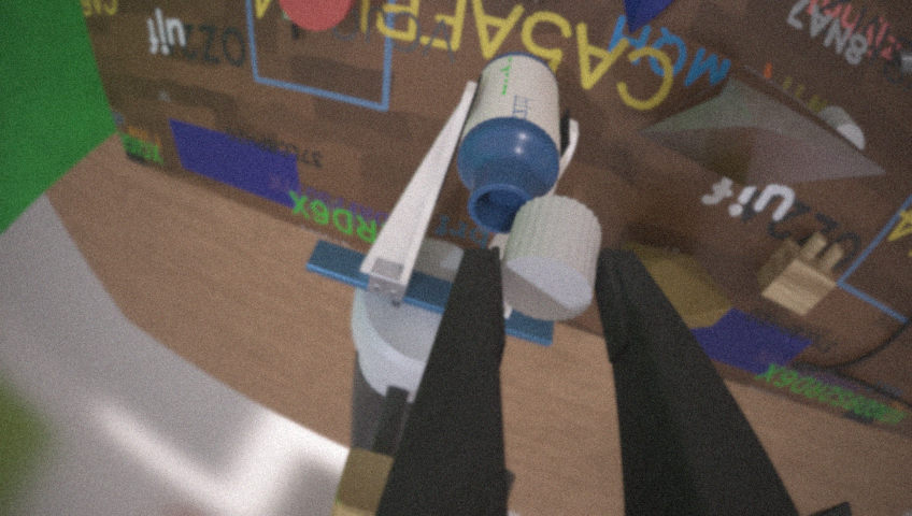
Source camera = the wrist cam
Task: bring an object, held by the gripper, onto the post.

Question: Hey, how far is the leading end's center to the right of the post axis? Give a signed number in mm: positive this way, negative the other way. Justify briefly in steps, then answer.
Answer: Leading end at [557, 229], post at [501, 211]
Gap along the axis ≈ 3.7 mm
Pushed straight on, it lands at [557, 218]
Its miss has a component of 56.3 px to the right
Scale that way ≈ 4.16 px/mm
Offset = 56.3 / 4.16 = 13.5 mm
Final answer: 13.5
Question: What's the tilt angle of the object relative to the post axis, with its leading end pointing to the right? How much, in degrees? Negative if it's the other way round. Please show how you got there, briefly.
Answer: Leading end at [557, 229]
10 mm back along its center line: [550, 260]
If it were straight, that would be at [557, 262]
The difference has a component of 6.9 px to the left
At about 4.54 px/mm, that's 6.9 / 4.54 = 1.5 mm
Its rear end leans asin(1.5 / 10) = 9° that way, so its leading end points to the right
Final answer: 9
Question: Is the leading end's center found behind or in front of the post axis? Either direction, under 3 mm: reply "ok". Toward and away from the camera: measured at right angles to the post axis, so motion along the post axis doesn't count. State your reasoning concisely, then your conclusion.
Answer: Leading end at [557, 229], post at [501, 211]
Gap along the axis ≈ 3.7 mm
Pushed straight on, it lands at [557, 218]
Its miss has a component of 3.3 px away from the viewer
Scale that way ≈ 3.02 px/mm
Offset = 3.3 / 3.02 = 1.1 mm
Final answer: ok
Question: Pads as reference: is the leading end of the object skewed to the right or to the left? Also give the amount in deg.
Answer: 18° right
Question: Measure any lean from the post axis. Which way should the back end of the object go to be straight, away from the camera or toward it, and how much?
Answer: Away from the camera, 2 degrees.
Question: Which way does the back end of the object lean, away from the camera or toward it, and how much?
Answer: Toward the camera, 2 degrees.
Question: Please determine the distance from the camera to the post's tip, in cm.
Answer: 10.2 cm
